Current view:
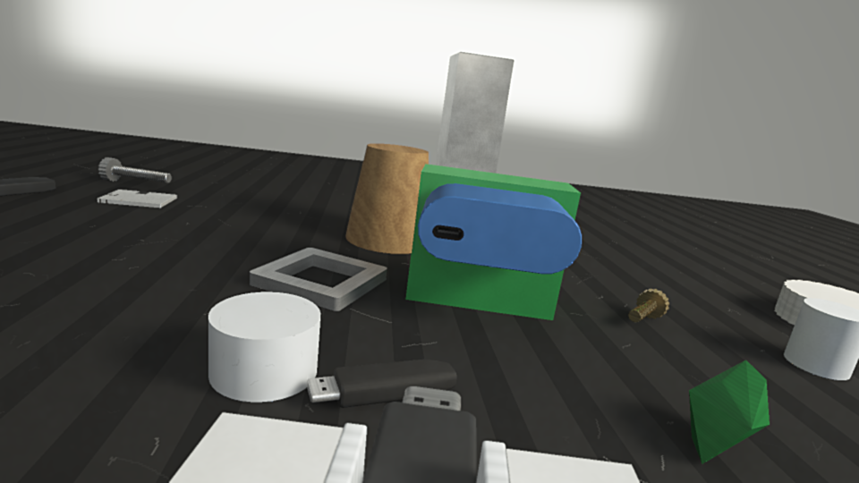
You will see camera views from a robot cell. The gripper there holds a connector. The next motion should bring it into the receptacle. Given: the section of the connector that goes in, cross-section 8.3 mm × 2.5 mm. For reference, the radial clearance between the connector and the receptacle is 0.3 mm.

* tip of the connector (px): (432, 395)
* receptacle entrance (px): (448, 232)
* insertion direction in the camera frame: [0.07, -0.28, 0.96]

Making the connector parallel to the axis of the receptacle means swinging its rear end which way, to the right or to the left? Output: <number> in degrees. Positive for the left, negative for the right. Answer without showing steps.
-1.3

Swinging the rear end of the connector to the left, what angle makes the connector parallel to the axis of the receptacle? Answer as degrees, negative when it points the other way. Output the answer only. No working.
-1.3

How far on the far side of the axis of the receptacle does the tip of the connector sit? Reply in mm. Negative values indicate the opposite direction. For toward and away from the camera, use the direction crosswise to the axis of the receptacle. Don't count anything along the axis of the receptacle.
+0.5
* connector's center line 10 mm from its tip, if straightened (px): (428, 440)
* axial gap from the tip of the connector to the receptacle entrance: 88.9 mm
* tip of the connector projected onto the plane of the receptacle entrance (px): (449, 234)
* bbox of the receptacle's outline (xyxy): [434, 227, 461, 238]

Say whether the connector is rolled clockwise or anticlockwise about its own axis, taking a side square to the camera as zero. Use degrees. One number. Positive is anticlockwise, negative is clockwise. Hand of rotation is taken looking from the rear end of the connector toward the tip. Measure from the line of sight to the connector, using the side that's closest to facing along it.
+1.2
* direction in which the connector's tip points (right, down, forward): [0.09, -0.28, 0.95]
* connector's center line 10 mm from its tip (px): (426, 441)
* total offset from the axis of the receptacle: 0.6 mm
